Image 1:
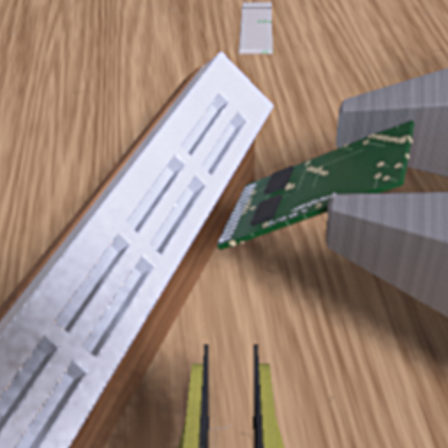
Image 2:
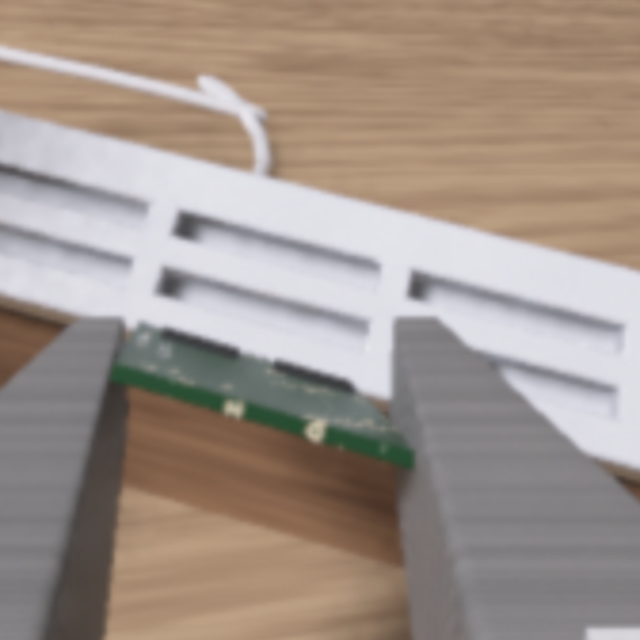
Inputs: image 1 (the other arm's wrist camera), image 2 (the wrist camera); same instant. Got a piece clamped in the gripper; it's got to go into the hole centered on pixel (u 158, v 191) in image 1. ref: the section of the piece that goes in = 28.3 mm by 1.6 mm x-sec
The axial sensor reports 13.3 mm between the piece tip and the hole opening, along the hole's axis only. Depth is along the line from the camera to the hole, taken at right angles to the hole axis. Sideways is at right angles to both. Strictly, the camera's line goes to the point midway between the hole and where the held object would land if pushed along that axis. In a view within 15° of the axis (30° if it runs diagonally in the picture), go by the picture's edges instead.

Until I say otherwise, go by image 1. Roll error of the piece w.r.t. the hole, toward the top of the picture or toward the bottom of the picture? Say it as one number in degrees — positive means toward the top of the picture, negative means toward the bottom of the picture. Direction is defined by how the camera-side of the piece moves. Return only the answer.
1
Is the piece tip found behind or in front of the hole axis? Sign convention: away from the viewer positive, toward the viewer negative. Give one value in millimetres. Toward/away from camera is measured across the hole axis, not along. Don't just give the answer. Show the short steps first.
Image 1: tip at (233, 216), hole at (158, 191)
Image 2: tip at (242, 356), hole at (276, 248)
Let g be the gap along the axis, d the offset away from image 1's camera, and s the offset downward in image 1
s ≈ 16.7 mm
In image 1 it looks 12.0 mm out along the axis: 0.71 g + 0.7 d - 0.04 s = 12.0
In image 2 it looks -3.6 mm across the axis (right is positive): 0.89 d - 0.46 s = -3.6
Solving: g = 13.3 mm, d = 4.6 mm
So: 4.6
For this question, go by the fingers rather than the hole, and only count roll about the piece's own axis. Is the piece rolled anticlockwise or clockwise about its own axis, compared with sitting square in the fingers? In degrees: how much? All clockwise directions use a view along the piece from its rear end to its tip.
15° clockwise
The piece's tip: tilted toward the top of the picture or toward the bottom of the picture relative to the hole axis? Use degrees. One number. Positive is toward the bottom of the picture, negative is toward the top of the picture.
-10
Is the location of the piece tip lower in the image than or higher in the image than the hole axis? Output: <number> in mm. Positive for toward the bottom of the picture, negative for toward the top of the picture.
16.7
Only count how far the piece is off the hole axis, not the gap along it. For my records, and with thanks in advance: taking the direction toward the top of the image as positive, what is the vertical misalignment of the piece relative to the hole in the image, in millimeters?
-16.7 mm
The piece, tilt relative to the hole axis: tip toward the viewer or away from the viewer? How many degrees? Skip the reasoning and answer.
10° toward
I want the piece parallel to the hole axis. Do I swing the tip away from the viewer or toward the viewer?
Away
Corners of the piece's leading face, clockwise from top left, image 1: (245, 184), (248, 189), (219, 251), (215, 246)
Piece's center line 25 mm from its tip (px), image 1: (314, 185)
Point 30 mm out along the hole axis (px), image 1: (228, 140)
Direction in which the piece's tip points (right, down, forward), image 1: [-0.80, 0.35, 0.48]
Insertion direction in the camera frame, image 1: [-0.63, 0.46, 0.62]
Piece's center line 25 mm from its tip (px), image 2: (251, 380)
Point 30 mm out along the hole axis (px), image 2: (279, 191)
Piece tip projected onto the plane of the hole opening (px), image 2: (243, 372)
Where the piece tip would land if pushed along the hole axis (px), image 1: (202, 235)
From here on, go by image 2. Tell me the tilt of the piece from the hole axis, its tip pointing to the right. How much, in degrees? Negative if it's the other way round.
-3
